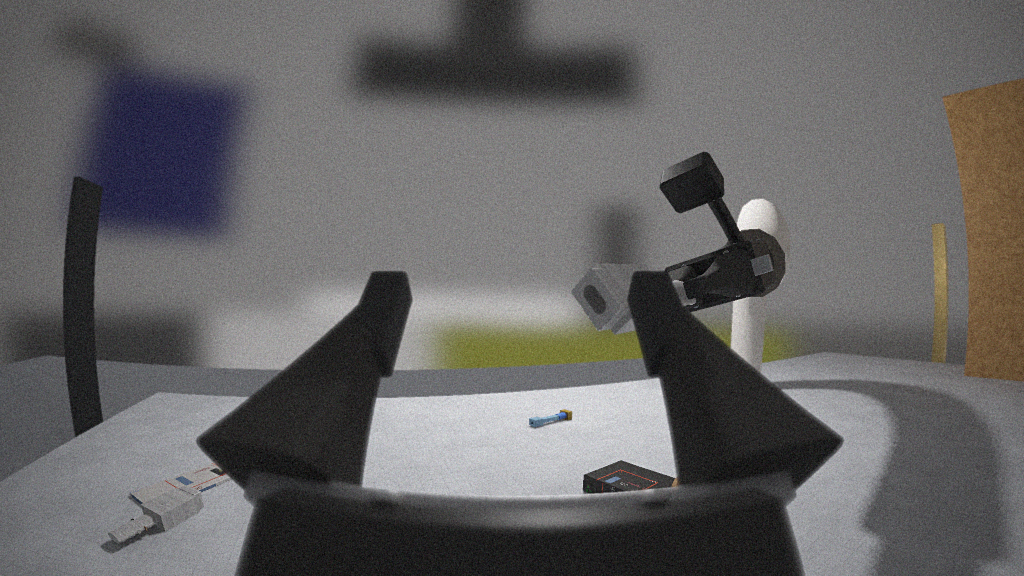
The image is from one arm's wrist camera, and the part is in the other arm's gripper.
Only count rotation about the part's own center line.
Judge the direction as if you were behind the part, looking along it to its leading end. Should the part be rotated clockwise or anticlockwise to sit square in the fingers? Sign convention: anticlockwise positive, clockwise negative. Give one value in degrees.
27

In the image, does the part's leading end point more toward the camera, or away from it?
Toward
